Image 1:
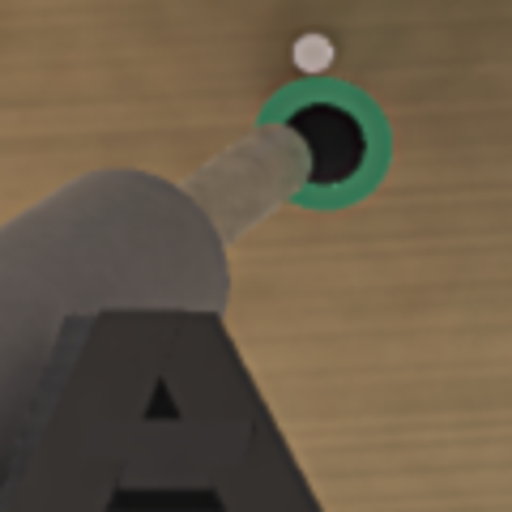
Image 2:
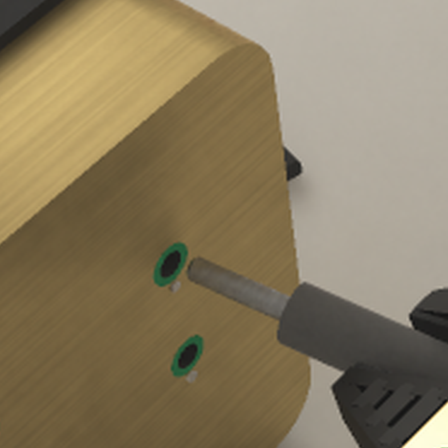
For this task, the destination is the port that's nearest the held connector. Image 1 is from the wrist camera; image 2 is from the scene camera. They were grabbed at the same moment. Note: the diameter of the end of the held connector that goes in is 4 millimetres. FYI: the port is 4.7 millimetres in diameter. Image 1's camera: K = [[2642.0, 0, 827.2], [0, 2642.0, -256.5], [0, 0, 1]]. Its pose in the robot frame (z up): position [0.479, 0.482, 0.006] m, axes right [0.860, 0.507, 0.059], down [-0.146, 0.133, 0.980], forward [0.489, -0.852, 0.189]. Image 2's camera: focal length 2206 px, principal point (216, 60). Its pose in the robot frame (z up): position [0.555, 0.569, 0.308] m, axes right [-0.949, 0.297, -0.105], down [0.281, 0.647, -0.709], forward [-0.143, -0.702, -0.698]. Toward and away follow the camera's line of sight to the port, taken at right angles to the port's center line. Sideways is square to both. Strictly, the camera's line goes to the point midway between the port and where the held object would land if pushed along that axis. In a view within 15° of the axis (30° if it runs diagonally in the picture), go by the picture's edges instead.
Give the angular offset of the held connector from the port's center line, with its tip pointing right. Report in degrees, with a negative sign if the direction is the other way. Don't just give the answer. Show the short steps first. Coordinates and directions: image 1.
Tip at (279, 157)
20 mm back along its center line: (107, 287)
If it were straight, that would be at (188, 309)
The difference has a component of 81.4 px left
At about 22.35 px/mm, that's 81.4 / 22.35 = 3.6 mm
Its rear end leans asin(3.6 / 20) = 10° that way, so its tip points right
Answer: 10
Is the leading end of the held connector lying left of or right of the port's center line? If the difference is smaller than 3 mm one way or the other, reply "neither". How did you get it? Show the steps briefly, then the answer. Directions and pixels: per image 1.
Tip at (279, 157), port at (322, 143)
Gap along the axis ≈ 2.8 mm
Pushed straight in, it lands at (289, 139)
Its miss has a component of 30.9 px left
Scale that way ≈ 18.78 px/mm
Offset = 30.9 / 18.78 = 1.6 mm
Answer: neither
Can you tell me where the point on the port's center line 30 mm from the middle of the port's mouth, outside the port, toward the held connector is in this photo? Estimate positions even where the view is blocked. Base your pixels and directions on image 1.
(190, 382)
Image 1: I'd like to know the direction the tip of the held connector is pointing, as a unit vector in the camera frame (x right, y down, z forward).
[0.19, -0.14, 0.97]
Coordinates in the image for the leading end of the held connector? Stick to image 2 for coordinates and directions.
(191, 267)
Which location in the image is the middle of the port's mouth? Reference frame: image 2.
(170, 264)
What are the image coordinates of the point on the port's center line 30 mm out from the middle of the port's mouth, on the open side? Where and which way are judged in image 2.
(320, 360)
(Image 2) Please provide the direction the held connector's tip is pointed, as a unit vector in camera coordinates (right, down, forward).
[-0.85, -0.34, 0.40]
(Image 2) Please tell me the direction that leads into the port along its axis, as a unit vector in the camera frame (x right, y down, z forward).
[-0.74, -0.41, 0.53]
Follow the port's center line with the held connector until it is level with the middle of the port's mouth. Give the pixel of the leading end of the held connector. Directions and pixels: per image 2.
(178, 258)
